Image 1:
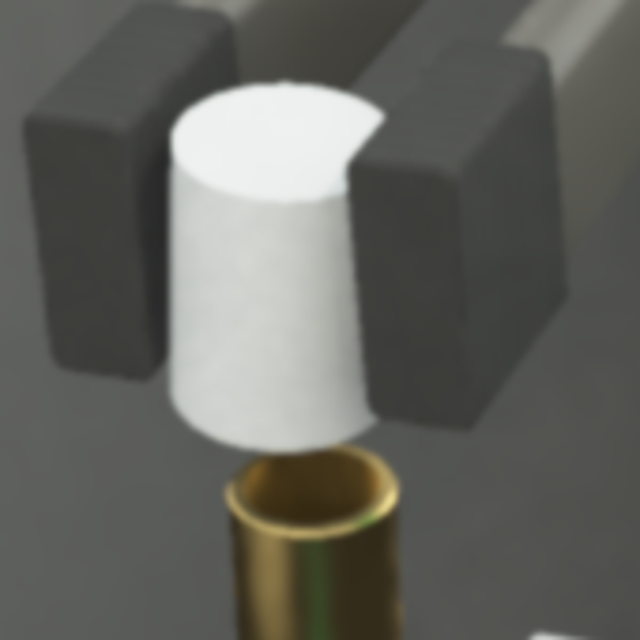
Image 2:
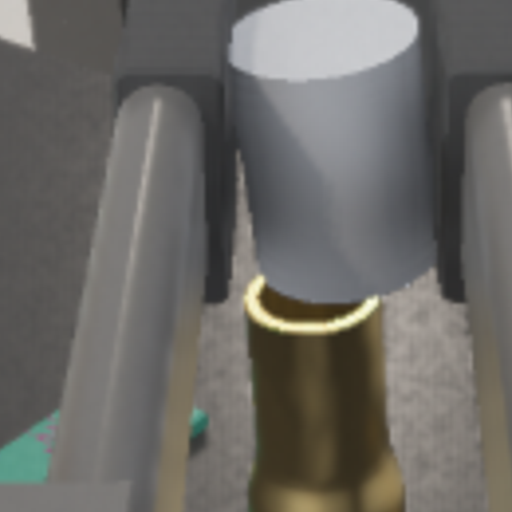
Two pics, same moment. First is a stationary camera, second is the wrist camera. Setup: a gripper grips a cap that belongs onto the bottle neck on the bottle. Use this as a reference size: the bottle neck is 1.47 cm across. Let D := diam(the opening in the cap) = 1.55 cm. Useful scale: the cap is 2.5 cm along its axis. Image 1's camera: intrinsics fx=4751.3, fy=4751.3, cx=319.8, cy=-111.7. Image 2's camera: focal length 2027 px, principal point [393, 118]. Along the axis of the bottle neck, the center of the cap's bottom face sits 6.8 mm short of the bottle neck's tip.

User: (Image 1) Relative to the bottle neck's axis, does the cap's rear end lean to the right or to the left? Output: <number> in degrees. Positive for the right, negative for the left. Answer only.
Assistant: 3

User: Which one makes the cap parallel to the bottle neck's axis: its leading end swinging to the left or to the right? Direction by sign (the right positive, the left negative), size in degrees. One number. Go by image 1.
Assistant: 3

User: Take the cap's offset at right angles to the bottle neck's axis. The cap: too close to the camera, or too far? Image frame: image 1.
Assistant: Too far

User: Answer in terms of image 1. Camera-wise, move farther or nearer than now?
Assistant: Nearer

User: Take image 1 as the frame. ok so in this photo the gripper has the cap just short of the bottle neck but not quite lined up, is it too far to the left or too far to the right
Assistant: too far to the left

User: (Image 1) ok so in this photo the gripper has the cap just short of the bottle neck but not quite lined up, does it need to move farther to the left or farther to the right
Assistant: farther to the right

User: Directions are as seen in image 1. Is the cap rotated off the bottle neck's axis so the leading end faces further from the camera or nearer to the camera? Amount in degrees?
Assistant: further, 2°

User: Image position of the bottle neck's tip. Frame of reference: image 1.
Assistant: [312, 486]

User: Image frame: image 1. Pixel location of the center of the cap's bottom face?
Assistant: [280, 391]

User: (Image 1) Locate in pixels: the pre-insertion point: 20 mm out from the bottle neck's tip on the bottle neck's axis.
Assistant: [302, 287]

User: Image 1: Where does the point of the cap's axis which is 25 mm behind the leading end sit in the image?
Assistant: [285, 143]

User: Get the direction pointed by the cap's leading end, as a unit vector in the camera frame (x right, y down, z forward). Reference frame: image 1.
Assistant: [-0.02, 0.89, 0.46]

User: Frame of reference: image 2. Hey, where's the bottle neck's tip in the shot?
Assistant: [313, 294]

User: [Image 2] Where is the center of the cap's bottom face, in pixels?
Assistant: [349, 254]

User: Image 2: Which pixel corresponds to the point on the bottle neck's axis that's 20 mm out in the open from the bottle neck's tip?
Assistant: [302, 127]

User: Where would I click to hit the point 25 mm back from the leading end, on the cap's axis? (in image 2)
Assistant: [320, 36]

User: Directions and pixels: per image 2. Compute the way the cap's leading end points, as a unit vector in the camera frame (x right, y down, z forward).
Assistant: [0.10, 0.88, 0.47]

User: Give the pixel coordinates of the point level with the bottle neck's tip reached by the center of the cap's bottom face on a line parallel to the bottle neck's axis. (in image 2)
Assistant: [352, 309]

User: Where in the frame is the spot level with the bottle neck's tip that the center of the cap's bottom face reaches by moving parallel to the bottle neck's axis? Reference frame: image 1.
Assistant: [284, 457]
